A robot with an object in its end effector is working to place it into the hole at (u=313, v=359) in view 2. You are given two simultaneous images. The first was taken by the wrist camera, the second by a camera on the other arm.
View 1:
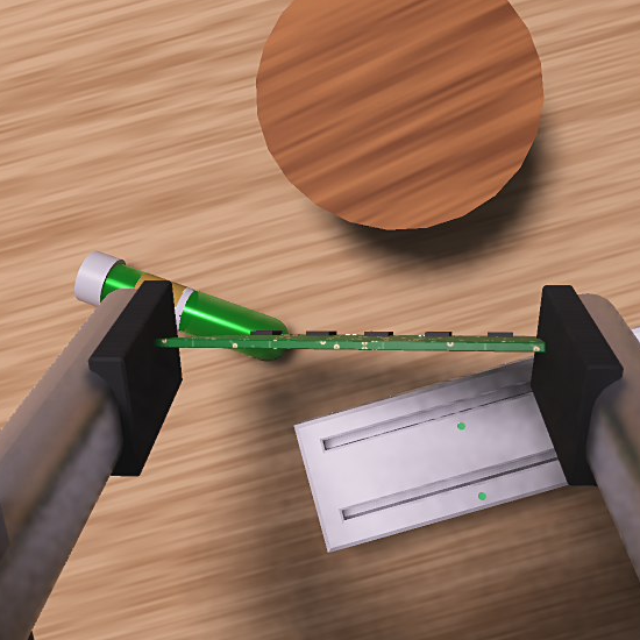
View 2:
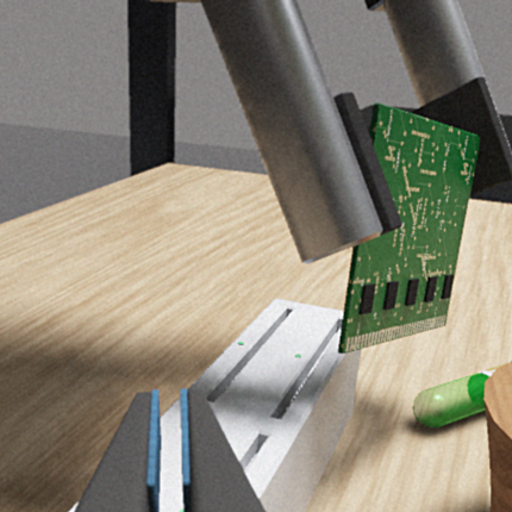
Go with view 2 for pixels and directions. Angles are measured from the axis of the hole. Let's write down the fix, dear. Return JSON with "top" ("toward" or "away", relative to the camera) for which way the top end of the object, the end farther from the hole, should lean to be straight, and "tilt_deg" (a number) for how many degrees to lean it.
{"top": "toward", "tilt_deg": 13}
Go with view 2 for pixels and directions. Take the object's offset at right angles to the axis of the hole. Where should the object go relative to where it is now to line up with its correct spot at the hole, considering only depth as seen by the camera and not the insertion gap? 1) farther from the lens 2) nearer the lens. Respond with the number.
2
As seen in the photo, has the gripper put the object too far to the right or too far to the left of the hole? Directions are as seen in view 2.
It has put it too far to the right.
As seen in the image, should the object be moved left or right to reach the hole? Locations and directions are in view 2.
Left
